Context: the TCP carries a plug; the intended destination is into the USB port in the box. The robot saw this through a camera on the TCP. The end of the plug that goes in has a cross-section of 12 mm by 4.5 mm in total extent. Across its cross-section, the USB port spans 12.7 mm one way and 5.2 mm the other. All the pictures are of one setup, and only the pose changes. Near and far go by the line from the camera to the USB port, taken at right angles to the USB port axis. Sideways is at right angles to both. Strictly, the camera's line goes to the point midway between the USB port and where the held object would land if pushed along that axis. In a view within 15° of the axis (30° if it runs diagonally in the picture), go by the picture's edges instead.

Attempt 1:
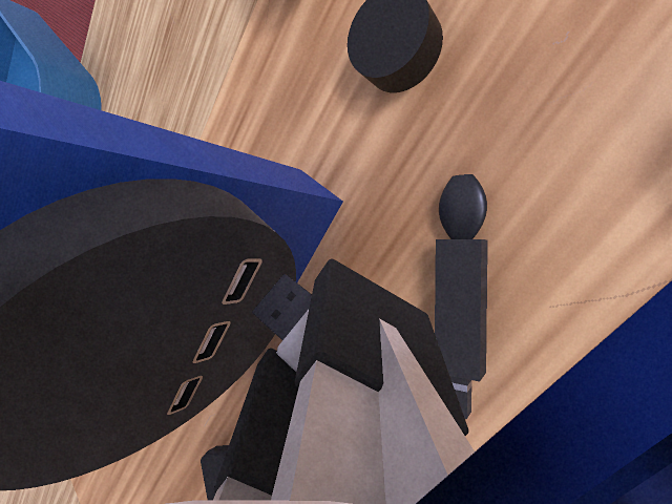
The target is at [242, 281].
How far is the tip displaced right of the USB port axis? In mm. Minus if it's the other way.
+3
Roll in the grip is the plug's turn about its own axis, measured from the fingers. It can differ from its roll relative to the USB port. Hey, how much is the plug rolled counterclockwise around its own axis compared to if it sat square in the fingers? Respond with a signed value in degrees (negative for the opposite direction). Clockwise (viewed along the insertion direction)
-31
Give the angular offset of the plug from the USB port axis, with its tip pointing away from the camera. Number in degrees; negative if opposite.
+3
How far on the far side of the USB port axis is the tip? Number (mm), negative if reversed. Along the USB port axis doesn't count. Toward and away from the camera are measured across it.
-2
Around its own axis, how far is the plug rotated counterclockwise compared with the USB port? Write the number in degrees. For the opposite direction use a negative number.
-31
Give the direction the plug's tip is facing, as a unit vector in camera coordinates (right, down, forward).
[-0.74, -0.49, 0.47]

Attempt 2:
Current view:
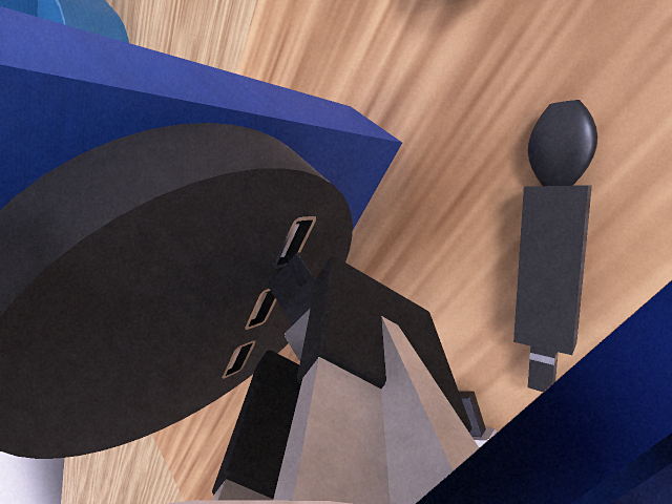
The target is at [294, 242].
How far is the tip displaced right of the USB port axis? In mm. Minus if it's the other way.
-5
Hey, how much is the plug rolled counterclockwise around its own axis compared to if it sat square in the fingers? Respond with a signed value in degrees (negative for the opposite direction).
0
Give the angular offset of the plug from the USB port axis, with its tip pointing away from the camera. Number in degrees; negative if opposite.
-7
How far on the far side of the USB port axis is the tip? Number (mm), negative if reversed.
+4
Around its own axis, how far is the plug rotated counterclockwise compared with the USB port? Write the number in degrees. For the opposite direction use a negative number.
-10
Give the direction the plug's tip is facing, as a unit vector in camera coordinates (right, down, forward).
[-0.57, -0.76, 0.33]

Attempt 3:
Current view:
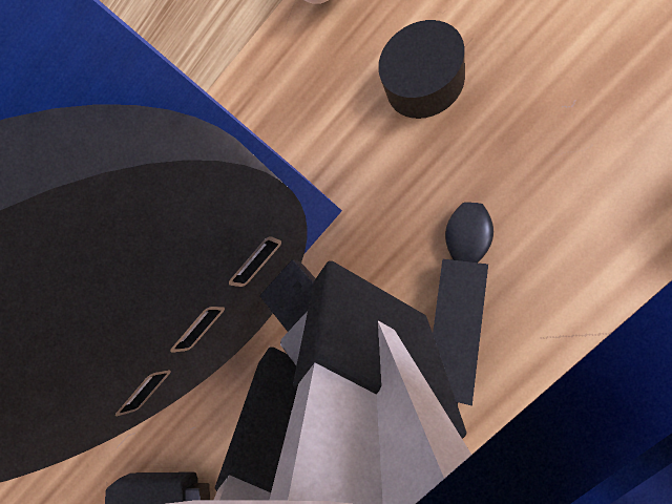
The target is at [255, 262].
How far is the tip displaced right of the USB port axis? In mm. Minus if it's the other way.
+2
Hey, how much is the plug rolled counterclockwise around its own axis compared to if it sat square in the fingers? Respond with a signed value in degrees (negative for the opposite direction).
-15
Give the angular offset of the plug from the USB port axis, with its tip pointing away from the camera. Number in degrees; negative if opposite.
+1
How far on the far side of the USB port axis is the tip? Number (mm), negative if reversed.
+5
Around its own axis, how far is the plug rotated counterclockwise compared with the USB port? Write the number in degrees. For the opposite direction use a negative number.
+1
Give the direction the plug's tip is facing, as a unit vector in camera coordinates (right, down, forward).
[-0.64, -0.66, 0.39]

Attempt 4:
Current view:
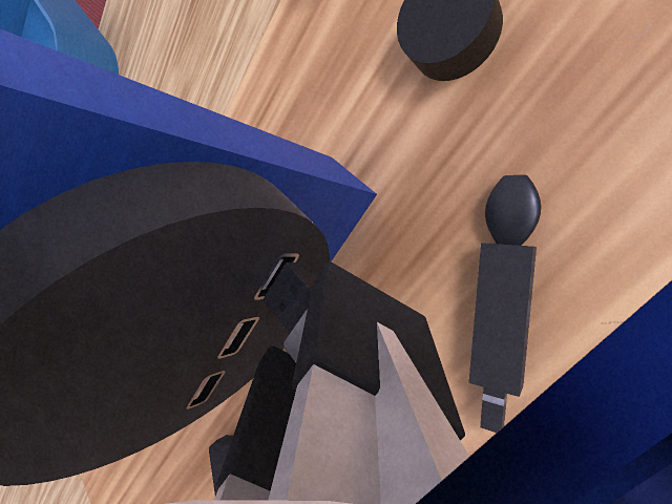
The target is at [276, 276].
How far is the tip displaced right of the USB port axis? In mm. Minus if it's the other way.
0
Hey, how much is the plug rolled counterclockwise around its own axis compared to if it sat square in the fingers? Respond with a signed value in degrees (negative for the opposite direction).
0
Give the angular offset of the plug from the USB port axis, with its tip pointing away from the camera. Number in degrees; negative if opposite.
0
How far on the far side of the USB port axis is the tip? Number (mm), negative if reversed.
0
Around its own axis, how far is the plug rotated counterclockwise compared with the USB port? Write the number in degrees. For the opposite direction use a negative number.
0
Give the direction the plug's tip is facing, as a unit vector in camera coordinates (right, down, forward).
[-0.64, -0.63, 0.43]

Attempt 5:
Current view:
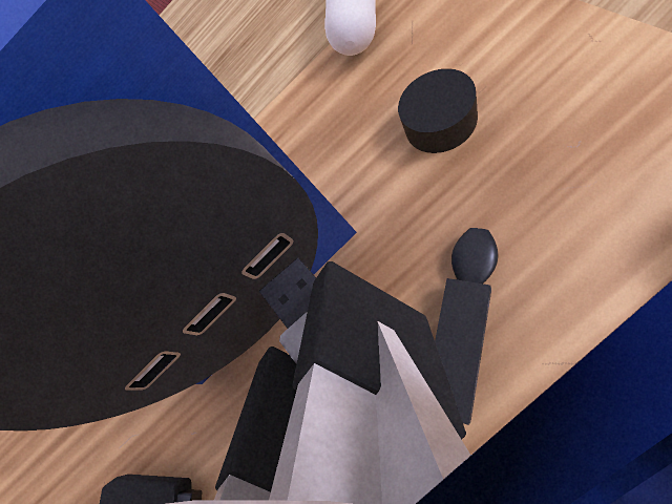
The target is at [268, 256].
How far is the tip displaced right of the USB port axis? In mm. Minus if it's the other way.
0
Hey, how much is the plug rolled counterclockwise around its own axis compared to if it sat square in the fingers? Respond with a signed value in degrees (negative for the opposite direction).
-28
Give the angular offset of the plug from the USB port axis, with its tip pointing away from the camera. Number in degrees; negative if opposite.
-8
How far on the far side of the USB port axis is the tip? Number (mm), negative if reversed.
-2
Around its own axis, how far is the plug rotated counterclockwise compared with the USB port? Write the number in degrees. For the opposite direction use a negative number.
-8
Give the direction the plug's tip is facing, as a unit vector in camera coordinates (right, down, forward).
[-0.63, -0.68, 0.38]

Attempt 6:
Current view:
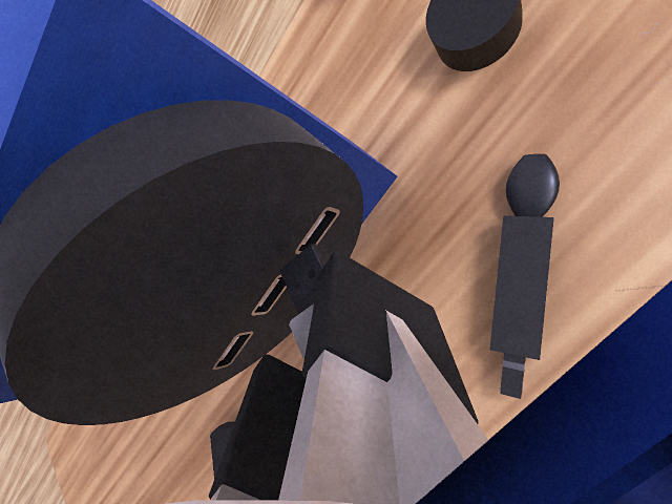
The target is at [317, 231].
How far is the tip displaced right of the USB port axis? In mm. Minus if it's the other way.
-7
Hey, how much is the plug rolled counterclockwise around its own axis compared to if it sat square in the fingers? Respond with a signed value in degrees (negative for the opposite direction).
+4
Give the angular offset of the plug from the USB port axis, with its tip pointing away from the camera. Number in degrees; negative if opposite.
-6
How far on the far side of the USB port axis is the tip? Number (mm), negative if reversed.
-5
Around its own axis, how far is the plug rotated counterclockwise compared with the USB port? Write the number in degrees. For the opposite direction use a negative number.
+9
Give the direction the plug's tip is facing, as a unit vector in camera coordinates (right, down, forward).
[-0.43, -0.85, 0.32]

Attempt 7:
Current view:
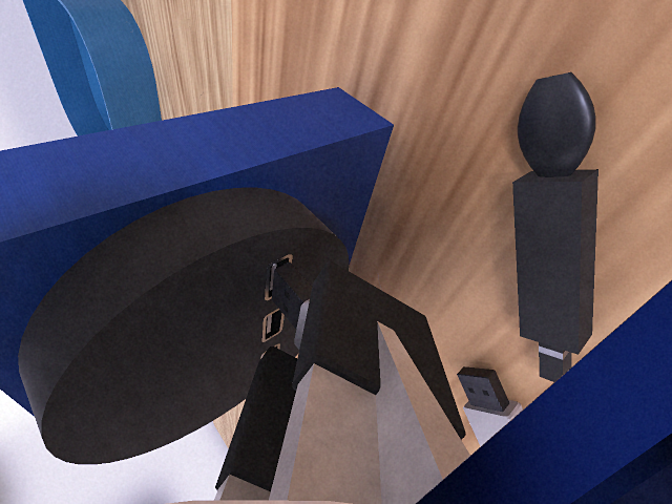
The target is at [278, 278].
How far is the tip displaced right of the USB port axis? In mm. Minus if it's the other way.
0
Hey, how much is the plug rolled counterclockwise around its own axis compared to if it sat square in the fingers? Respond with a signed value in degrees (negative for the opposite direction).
+30
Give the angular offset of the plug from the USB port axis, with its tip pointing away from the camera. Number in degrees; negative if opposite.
0
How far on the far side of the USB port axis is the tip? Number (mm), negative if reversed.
0
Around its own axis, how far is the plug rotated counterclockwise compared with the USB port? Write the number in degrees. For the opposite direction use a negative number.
0
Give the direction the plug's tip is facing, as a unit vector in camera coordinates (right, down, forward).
[-0.64, -0.63, 0.43]
